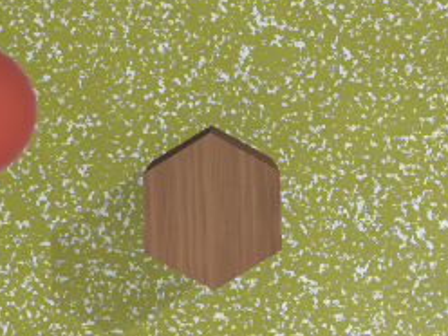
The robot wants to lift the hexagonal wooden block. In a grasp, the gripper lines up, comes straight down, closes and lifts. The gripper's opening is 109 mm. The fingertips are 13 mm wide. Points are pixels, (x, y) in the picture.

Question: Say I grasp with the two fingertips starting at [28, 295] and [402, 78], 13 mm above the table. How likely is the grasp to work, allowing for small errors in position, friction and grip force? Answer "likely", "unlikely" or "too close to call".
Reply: likely
